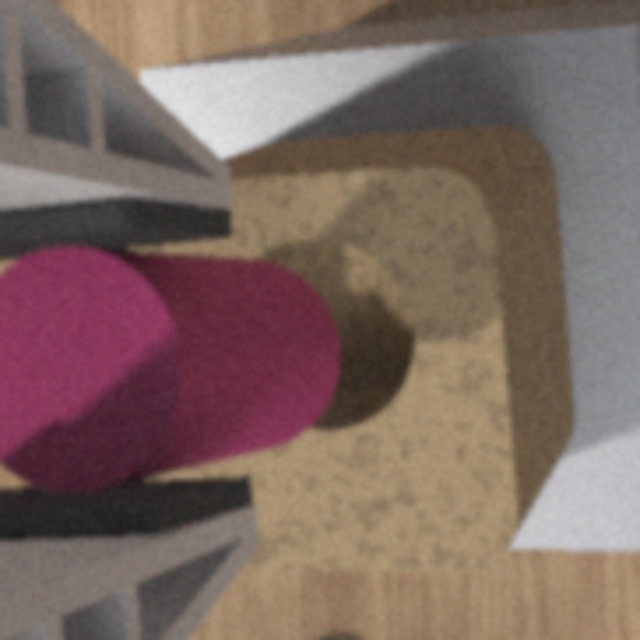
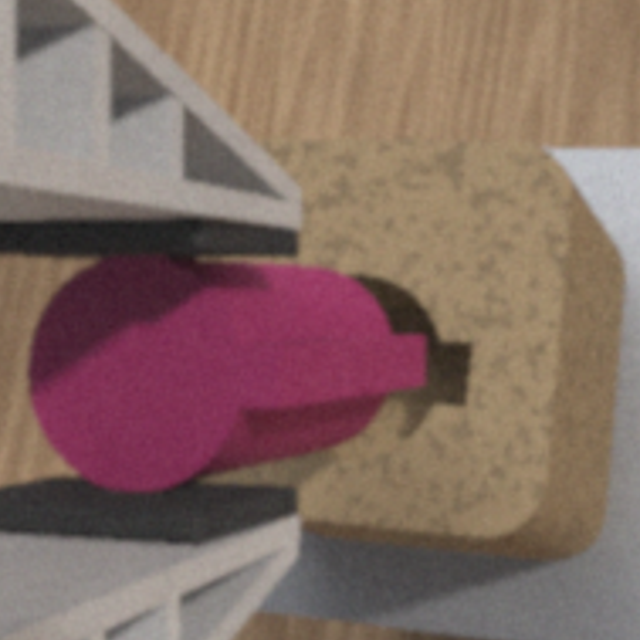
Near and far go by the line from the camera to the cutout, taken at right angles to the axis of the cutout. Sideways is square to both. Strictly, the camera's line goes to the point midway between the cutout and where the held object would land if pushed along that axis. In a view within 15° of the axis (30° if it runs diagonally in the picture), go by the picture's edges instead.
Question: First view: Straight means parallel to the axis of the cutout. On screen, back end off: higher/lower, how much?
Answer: Higher, 12°
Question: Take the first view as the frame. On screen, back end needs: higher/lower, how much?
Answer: Lower, 12°
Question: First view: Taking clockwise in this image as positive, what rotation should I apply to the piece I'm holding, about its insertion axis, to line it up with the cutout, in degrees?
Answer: +2°
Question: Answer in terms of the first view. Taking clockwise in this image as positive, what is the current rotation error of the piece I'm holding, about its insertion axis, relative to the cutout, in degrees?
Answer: -2°
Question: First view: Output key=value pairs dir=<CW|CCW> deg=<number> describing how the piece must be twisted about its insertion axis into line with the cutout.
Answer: dir=CW deg=2
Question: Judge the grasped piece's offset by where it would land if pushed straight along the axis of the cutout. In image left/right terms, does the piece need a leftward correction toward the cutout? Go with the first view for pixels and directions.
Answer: No
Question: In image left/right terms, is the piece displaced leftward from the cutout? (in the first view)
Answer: Yes
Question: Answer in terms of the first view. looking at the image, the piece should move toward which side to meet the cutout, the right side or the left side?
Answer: the right side
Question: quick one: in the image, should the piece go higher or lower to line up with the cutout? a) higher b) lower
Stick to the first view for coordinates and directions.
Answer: b
